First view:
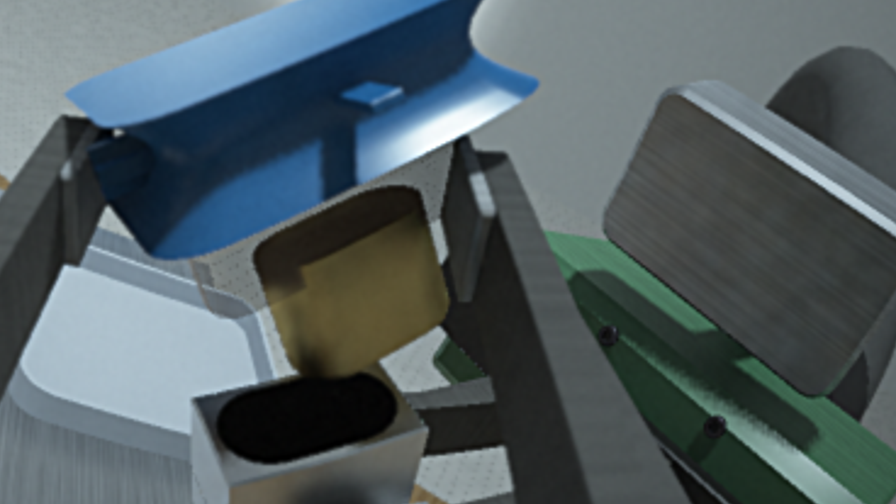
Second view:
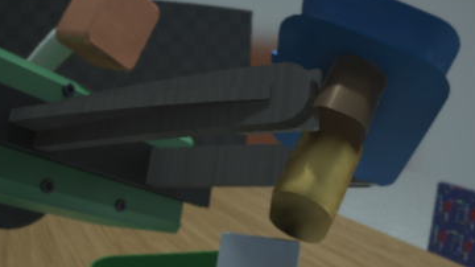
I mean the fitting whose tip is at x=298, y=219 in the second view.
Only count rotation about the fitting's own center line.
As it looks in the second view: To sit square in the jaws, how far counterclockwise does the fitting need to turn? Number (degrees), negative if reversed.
+26

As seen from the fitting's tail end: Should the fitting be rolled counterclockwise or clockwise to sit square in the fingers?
clockwise

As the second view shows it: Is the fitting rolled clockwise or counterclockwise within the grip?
clockwise

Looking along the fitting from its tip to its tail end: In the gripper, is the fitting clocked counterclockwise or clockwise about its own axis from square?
clockwise

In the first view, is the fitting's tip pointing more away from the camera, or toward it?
away
